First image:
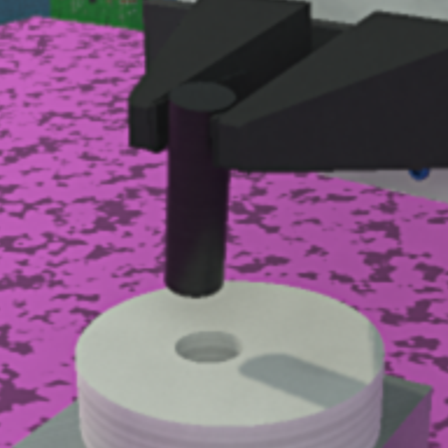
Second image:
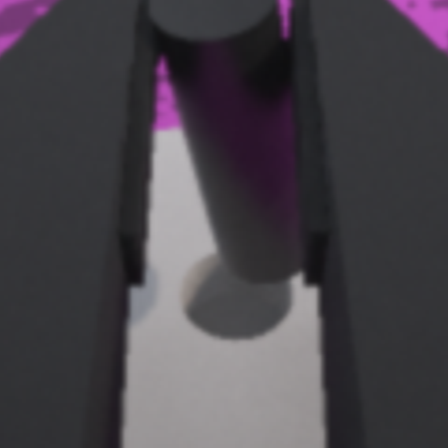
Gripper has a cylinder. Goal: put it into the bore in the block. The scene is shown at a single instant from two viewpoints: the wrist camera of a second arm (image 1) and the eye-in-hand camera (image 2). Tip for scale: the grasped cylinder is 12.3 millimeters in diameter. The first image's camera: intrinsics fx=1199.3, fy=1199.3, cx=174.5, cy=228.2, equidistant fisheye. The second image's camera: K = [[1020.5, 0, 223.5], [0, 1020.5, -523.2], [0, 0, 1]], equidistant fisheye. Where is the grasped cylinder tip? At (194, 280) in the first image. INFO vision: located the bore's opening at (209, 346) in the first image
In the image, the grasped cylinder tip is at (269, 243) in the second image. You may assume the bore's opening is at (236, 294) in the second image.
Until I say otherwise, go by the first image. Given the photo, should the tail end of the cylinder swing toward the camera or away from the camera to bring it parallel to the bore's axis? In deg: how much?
Away, 10 degrees

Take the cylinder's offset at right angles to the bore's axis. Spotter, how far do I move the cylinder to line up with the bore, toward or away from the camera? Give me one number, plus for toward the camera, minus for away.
+2.3 mm

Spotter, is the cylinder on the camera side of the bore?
No
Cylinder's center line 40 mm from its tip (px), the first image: (201, 101)
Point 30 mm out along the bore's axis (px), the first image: (206, 209)
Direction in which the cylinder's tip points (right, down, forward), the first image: [-0.03, 0.85, 0.53]
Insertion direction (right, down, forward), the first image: [0.03, 0.93, 0.37]
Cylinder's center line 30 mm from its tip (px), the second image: (230, 76)
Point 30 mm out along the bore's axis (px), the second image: (238, 171)
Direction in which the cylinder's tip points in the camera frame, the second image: [0.15, 0.97, 0.19]
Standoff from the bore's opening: 13.9 mm
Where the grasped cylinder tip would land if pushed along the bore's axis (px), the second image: (265, 294)
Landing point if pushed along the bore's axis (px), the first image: (195, 341)

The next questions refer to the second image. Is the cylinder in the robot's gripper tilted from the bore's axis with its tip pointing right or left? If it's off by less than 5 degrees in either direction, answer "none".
Right

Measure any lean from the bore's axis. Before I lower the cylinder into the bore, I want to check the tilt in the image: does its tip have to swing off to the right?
No
